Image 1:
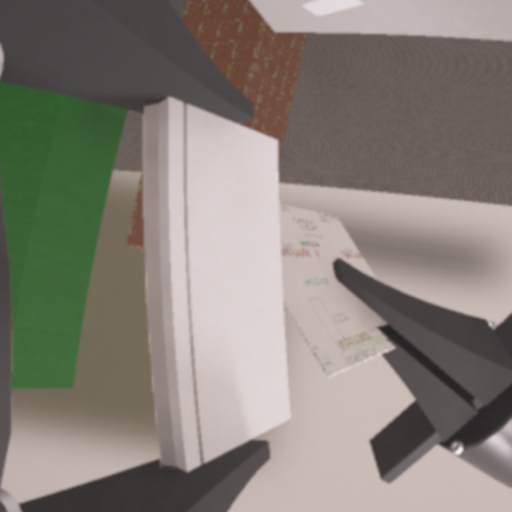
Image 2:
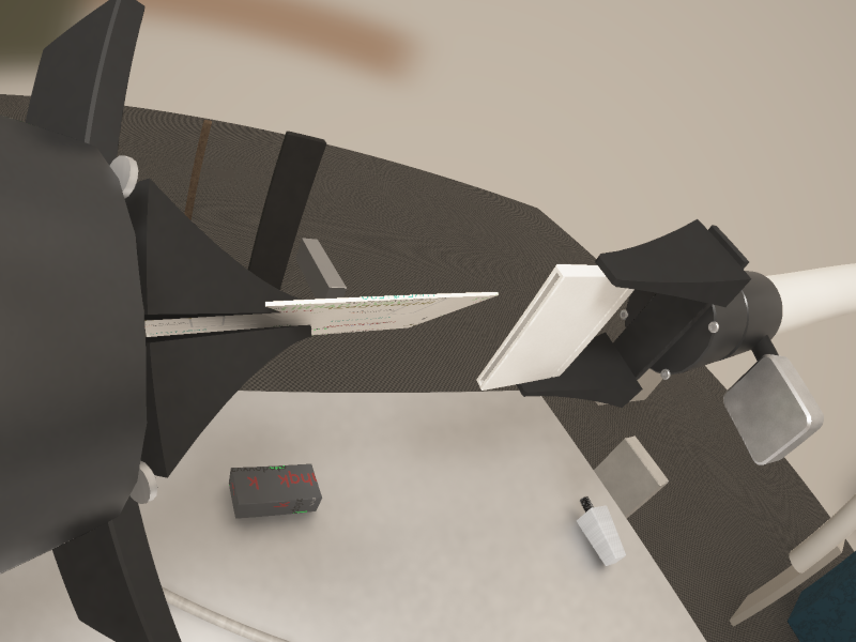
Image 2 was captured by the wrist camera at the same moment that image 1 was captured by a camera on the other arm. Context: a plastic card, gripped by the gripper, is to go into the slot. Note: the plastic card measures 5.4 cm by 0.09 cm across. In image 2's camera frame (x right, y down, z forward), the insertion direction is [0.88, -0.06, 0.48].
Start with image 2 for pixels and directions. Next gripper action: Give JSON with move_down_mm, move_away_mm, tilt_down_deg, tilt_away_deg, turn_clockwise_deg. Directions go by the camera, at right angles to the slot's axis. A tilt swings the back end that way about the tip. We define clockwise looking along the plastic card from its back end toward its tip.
{"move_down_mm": 8.7, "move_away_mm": -6.1, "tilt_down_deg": 0, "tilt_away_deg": 0, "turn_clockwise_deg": -31}
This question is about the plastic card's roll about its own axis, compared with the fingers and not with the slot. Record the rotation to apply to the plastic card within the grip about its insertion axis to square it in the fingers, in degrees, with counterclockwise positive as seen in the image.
-9°
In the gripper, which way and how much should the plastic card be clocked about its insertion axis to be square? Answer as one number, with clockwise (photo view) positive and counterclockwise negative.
9°
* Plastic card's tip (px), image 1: x=270, y=282
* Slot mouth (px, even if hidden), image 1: x=271, y=279
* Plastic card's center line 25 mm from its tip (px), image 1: x=309, y=280
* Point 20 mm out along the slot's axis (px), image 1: x=308, y=278
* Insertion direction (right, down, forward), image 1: [-0.23, 0.01, -0.97]
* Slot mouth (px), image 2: x=514, y=335
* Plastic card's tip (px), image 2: x=446, y=312
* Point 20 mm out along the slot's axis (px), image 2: x=462, y=340
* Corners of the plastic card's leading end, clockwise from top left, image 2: x=410, y=324, x=495, y=292, x=495, y=296, x=410, y=327
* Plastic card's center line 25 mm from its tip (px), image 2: x=370, y=317
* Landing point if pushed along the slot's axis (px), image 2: x=500, y=309
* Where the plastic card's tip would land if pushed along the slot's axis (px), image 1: x=227, y=284
